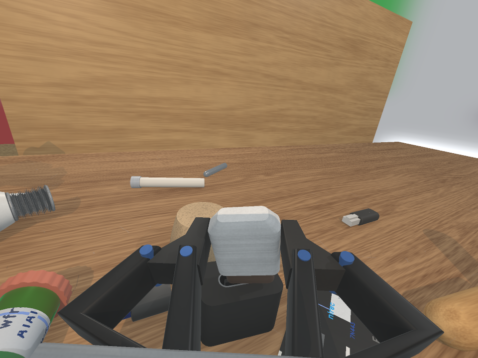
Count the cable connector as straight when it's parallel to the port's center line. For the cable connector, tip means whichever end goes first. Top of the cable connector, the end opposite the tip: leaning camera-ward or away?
Camera-ward
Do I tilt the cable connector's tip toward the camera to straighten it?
Yes.
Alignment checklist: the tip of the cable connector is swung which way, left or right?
right
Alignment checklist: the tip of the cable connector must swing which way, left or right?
left
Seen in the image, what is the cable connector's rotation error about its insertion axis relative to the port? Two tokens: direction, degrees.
clockwise 18
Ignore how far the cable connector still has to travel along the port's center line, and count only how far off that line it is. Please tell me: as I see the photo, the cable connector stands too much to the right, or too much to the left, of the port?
Too much to the right
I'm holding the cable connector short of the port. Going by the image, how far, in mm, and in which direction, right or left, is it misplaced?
4 mm, right
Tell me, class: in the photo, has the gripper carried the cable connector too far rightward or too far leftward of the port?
It has carried it too far rightward.
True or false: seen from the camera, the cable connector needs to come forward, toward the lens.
False
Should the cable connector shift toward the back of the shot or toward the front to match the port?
Toward the back
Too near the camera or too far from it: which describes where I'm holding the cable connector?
Too near the camera.
